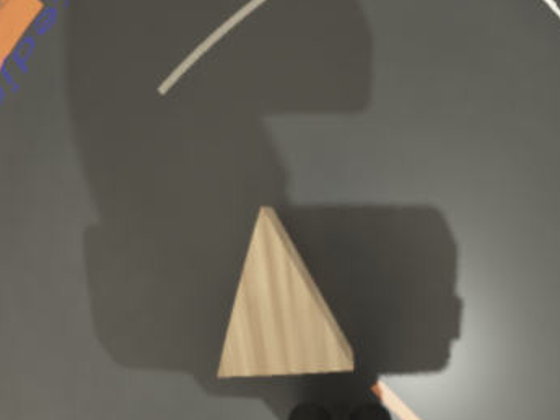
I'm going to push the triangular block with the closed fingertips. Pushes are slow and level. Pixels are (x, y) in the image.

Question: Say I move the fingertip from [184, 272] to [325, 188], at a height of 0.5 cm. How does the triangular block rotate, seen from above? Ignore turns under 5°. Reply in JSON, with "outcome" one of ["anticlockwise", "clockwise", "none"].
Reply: {"outcome": "clockwise"}
